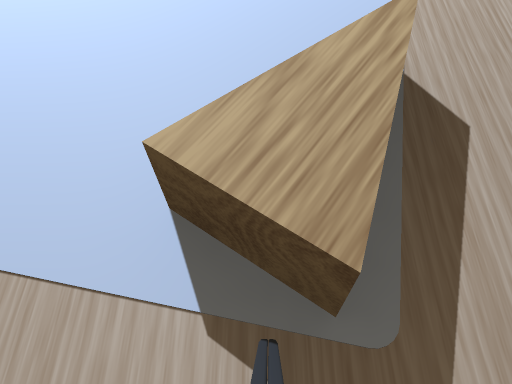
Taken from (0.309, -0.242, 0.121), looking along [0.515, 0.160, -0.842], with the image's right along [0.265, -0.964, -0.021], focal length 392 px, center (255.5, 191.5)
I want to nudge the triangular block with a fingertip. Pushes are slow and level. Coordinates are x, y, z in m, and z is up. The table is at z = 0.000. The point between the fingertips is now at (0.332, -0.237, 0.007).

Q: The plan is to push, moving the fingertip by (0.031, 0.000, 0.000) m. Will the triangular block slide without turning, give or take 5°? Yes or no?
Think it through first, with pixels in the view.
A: The push goes from (268, 344) to (292, 246).
In the view, it goes mostly up.
The center of mass is at (311, 147). Projected to the push's height, it's at (307, 168).
The push's line passes through the center of mass.
Pushing up, through the center of mass, slides it with almost no turn.
Answer: Yes

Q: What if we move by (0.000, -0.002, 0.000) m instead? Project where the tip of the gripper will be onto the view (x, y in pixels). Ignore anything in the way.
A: (276, 347)
